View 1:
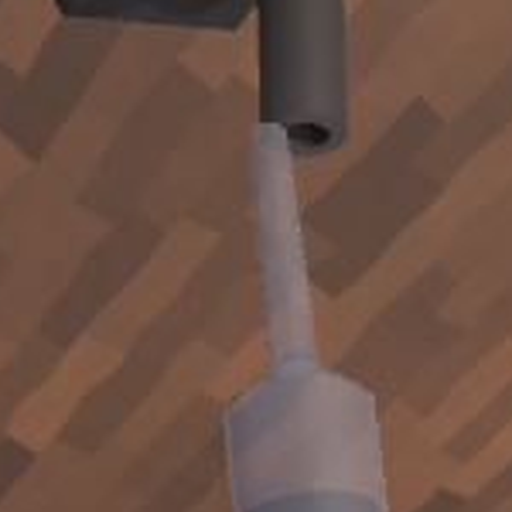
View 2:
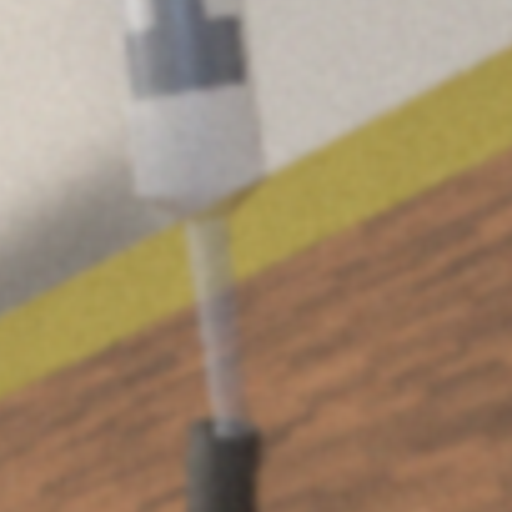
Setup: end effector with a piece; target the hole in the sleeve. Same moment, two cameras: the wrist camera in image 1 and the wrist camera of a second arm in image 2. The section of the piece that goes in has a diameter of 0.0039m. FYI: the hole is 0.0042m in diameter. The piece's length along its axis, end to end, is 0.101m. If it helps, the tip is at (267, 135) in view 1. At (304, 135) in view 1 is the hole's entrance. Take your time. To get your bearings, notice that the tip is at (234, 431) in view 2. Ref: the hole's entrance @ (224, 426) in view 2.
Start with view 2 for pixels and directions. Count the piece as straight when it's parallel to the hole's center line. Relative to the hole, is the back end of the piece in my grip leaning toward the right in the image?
No
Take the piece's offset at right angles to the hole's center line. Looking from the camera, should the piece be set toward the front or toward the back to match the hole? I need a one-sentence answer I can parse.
It should be set toward the back.
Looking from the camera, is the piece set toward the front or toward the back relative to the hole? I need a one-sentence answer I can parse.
It is set toward the front.
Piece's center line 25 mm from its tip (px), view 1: (301, 430)
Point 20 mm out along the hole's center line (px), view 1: (312, 382)
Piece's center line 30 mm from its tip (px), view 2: (192, 112)
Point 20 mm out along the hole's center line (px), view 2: (231, 220)
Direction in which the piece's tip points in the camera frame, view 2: [0.15, 0.98, 0.13]
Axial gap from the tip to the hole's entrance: 0 mm
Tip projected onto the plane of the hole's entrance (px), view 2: (233, 435)
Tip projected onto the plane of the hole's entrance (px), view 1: (266, 130)
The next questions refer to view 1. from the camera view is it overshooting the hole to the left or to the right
to the left
